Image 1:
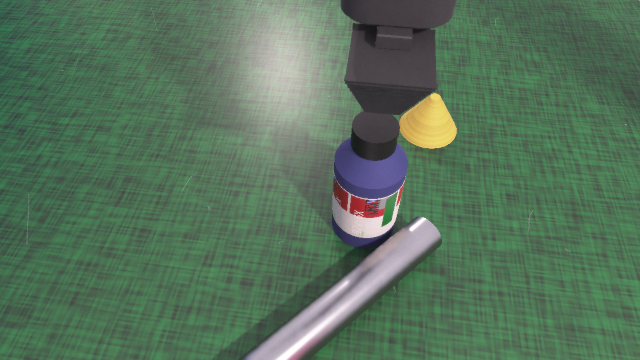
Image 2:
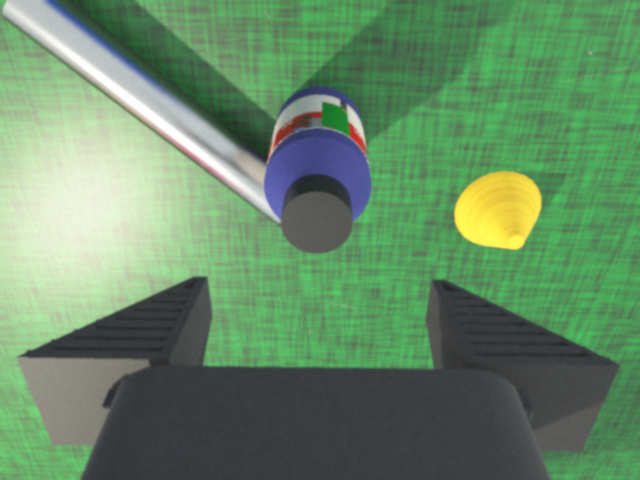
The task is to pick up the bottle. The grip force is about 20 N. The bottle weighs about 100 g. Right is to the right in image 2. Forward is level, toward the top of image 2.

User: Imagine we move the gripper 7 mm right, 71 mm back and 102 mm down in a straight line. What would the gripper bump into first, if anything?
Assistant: Nothing
